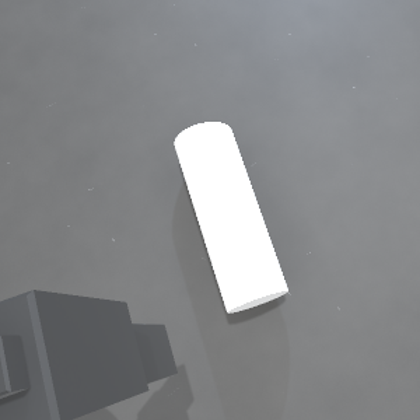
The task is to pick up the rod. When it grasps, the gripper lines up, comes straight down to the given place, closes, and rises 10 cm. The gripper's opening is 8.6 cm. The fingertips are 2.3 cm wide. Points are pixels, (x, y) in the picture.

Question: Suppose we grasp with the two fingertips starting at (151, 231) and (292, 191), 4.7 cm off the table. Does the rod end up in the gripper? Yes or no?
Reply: No
